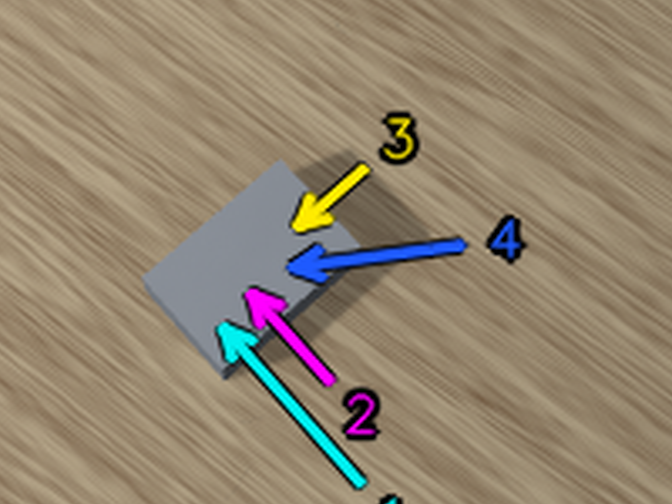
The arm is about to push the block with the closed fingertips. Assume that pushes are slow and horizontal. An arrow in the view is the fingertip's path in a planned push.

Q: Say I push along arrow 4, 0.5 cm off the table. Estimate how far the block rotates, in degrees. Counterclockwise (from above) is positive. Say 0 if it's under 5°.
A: 0

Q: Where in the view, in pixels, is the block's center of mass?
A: (252, 269)

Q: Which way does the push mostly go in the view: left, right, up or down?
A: left

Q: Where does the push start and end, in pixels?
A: From (460, 245) to (293, 267)
